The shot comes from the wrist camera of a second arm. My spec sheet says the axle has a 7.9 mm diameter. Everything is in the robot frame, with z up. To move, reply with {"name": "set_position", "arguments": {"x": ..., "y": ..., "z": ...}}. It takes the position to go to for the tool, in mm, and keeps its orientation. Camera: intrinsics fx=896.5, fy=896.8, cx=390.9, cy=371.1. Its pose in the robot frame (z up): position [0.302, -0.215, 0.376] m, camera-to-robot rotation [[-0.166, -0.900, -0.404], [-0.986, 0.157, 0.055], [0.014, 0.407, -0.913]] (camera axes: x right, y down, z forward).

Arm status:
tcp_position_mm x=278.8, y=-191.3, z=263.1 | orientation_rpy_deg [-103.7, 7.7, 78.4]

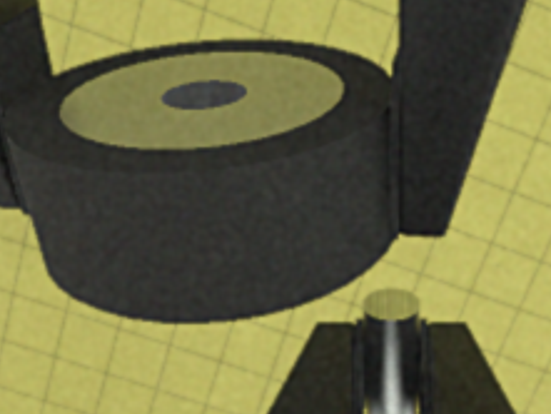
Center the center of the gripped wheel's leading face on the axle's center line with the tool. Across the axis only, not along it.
{"name": "set_position", "arguments": {"x": 275.2, "y": -212.3, "z": 263.6}}
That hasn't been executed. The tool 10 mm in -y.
{"name": "set_position", "arguments": {"x": 278.8, "y": -201.3, "z": 263.1}}
